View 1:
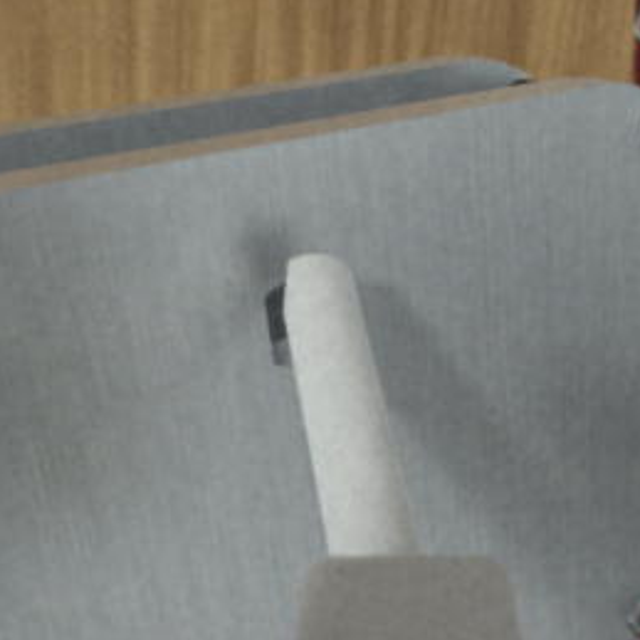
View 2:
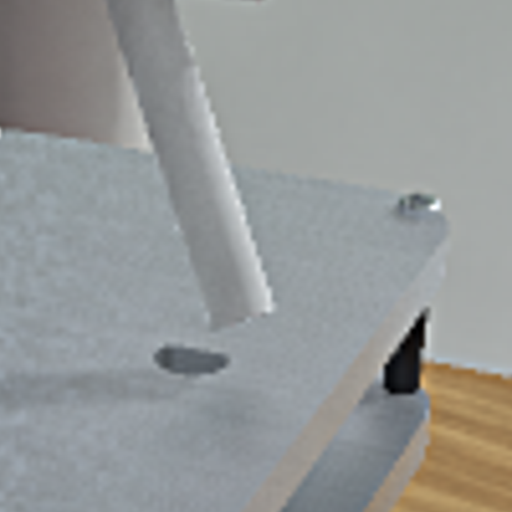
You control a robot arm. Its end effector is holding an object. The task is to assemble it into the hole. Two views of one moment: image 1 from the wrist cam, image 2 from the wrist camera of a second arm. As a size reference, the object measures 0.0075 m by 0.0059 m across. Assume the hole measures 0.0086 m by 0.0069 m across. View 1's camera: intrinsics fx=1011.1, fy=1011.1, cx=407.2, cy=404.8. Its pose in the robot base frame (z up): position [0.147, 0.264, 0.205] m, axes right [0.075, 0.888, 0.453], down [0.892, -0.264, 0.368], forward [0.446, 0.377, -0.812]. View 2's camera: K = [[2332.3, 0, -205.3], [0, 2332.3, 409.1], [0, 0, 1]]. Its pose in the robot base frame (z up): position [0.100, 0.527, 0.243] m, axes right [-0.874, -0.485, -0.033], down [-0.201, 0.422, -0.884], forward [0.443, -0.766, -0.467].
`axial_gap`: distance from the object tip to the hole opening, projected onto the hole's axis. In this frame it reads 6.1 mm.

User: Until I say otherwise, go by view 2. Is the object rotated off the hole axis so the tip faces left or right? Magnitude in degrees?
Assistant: right, 20.8 deg
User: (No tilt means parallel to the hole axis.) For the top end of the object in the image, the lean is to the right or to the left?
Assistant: left
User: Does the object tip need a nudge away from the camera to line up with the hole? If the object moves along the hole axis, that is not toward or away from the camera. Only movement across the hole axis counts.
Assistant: yes
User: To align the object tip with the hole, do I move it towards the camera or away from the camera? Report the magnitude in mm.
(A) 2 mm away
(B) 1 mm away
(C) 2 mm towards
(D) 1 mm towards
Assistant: A
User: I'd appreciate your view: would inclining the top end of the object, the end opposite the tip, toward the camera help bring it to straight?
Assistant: Yes
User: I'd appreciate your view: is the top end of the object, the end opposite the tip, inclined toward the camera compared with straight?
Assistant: No
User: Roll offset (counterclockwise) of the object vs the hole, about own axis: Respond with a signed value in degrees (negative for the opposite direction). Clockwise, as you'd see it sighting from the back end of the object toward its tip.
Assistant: -4.9
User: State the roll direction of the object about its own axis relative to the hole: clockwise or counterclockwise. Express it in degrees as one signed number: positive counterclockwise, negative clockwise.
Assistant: -4.9
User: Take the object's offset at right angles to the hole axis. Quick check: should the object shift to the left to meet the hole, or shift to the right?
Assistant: It should shift to the left.
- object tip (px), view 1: (310, 283)
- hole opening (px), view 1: (295, 324)
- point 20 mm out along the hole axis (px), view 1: (386, 401)
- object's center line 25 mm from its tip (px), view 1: (363, 528)
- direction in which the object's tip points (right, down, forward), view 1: [-0.21, -0.78, 0.58]
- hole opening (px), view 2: (190, 358)
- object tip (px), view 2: (243, 320)
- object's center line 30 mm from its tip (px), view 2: (162, 71)
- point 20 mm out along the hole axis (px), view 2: (199, 200)
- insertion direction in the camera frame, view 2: [0.03, 0.88, 0.47]
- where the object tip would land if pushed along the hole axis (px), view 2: (240, 368)
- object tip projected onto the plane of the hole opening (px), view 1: (285, 265)
